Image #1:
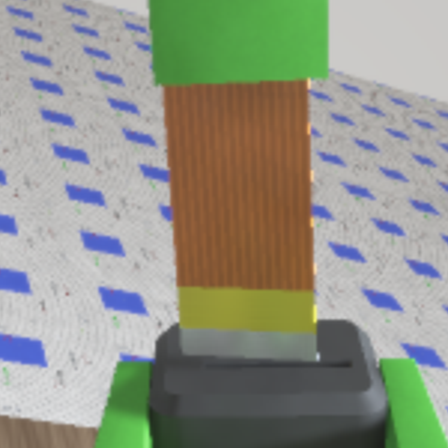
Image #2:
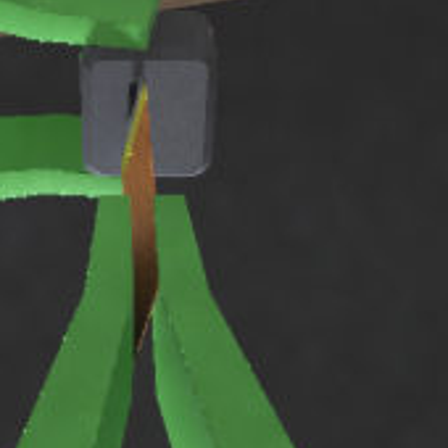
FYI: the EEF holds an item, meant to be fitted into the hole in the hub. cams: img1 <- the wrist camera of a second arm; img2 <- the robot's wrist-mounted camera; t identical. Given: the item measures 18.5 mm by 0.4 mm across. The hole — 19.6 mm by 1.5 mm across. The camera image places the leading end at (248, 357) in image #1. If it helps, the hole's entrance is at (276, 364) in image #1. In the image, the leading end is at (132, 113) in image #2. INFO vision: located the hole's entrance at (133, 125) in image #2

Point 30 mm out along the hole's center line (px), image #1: (276, 150)
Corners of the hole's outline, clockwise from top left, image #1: (204, 362), (348, 360), (350, 365), (203, 367)
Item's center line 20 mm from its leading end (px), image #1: (241, 216)
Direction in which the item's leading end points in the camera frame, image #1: [0.06, 0.95, 0.32]
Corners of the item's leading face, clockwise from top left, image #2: (142, 74), (144, 74), (123, 150), (121, 150)
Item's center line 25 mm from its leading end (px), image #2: (137, 189)
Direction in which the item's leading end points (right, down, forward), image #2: [0.01, -0.50, 0.87]
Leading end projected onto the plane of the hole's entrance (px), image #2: (132, 109)
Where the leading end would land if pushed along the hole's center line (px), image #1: (248, 365)
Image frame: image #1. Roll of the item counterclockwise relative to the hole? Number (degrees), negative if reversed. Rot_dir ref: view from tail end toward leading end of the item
-13
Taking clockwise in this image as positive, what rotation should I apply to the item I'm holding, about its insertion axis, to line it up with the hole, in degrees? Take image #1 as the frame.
-13°
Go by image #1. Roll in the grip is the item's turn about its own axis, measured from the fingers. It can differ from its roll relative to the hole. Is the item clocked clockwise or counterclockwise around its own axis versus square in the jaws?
Clockwise
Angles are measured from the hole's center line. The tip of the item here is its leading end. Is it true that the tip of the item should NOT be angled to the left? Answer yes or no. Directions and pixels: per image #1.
no
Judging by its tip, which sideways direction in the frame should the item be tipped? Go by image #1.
Left
